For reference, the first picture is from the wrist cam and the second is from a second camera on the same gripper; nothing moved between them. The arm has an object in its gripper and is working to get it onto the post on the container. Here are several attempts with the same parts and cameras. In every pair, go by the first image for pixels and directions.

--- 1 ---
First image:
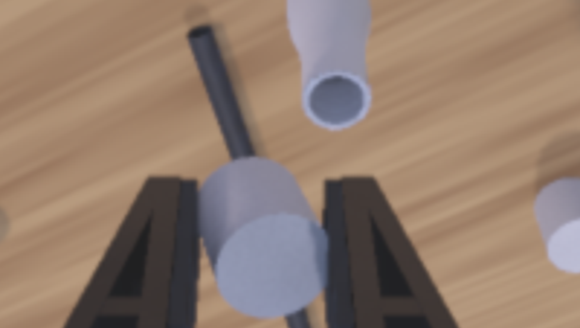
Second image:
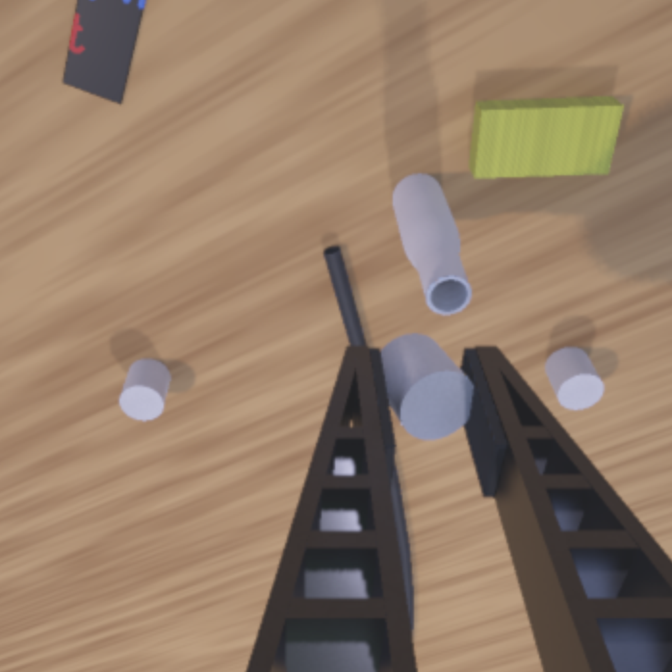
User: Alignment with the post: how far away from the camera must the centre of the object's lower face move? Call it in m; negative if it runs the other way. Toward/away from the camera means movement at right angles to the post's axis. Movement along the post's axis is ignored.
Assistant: 0.001

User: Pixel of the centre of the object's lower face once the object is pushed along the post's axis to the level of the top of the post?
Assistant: (251, 96)

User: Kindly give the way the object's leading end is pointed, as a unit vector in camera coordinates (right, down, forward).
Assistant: [-0.22, -0.47, 0.85]

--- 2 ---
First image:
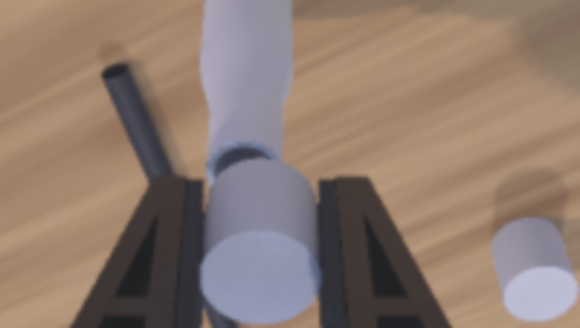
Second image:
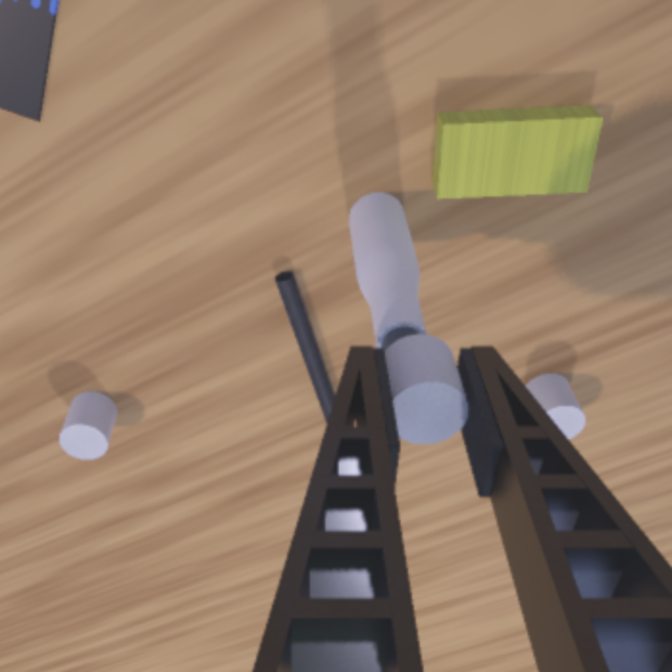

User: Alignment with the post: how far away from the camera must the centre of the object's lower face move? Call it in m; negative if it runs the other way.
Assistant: -0.001

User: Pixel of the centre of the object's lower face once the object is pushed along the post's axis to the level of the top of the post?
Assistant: (261, 180)

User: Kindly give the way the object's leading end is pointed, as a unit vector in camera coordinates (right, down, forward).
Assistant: [0.01, -0.59, 0.81]

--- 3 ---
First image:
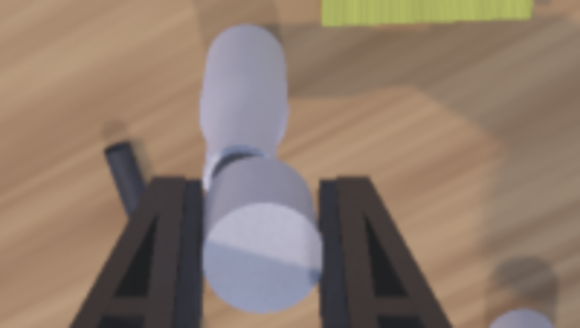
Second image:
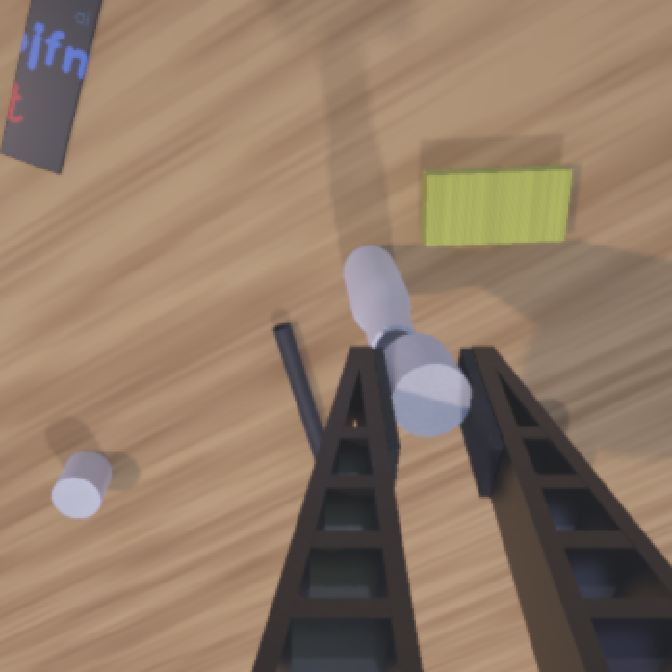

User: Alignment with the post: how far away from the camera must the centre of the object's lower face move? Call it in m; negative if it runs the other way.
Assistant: 0.000

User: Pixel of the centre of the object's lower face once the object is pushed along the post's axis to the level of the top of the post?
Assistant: (258, 180)

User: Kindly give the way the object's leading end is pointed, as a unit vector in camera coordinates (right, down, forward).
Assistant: [-0.04, -0.40, 0.92]

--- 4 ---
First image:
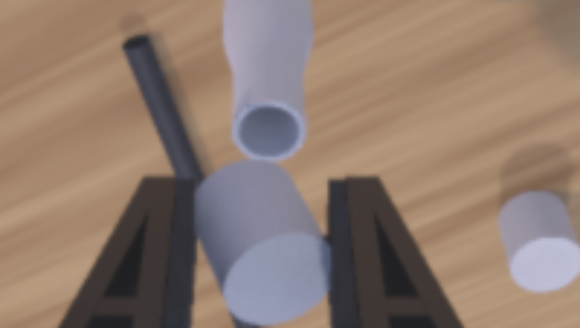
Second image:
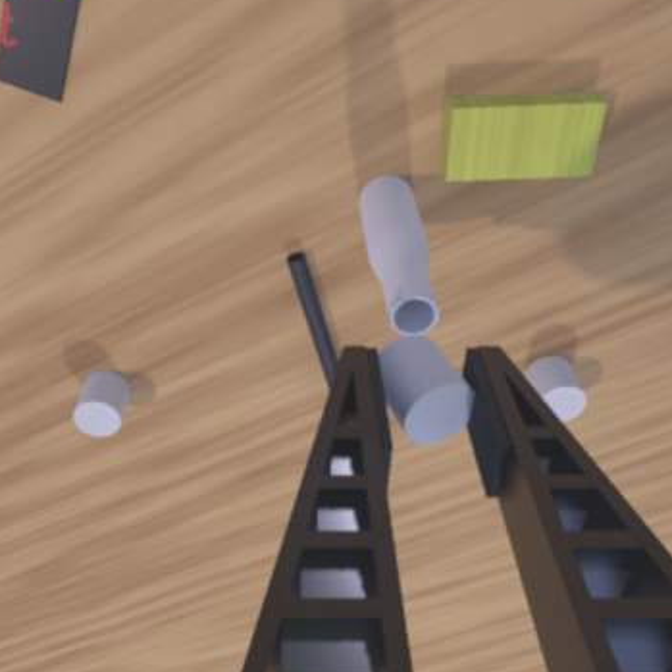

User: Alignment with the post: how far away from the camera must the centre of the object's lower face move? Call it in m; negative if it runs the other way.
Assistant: -0.002

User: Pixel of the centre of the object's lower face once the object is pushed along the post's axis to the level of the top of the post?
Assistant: (243, 144)

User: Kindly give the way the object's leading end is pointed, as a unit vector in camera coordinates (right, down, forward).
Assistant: [-0.31, -0.60, 0.73]

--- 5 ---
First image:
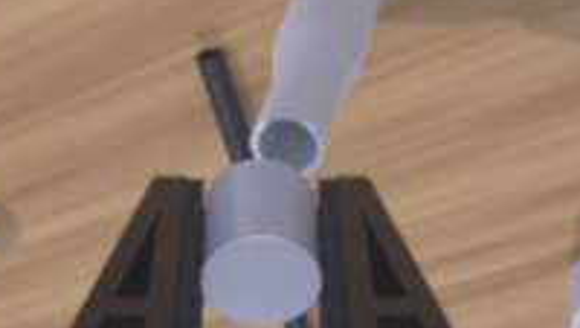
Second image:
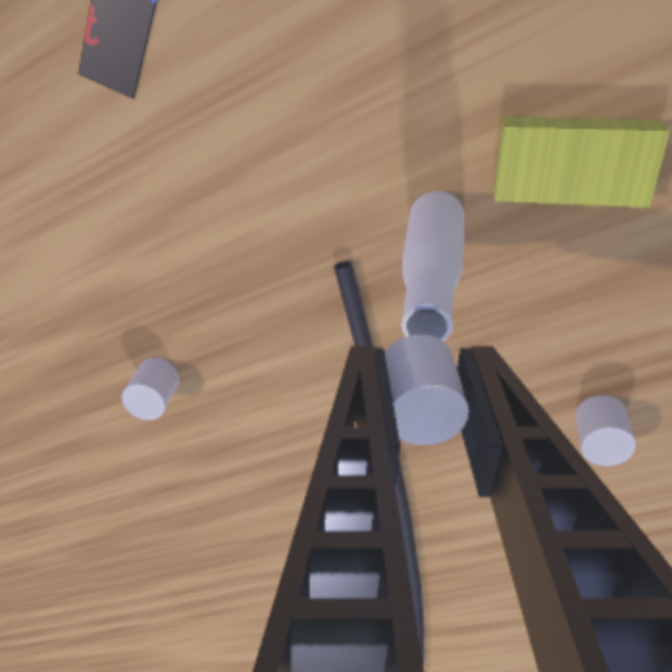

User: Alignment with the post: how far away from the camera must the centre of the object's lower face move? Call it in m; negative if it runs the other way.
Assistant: -0.002

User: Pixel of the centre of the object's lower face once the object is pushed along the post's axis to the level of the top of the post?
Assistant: (277, 154)

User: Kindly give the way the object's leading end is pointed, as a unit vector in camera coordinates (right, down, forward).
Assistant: [0.00, -0.61, 0.79]
